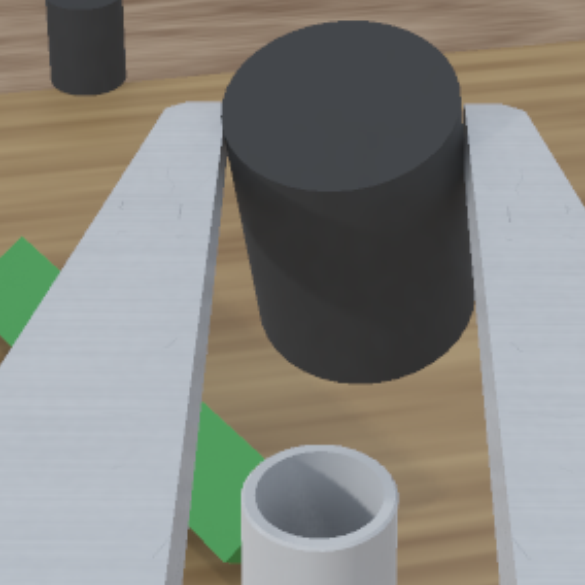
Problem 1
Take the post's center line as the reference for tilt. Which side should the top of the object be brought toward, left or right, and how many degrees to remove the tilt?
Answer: Right, 6°
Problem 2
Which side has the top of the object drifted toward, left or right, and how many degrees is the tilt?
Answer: Left, 6°
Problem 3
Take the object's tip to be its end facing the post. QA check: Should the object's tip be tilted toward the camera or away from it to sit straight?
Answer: The tip should be tilted 16° toward the camera.
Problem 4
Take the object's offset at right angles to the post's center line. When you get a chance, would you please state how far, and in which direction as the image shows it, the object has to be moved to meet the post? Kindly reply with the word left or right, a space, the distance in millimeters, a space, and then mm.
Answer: left 4.0 mm
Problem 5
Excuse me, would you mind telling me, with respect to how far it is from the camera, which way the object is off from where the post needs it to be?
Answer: Too far from the camera
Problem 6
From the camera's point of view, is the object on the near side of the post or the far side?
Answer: The far side.
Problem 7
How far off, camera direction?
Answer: 2.5 mm too far from the camera.
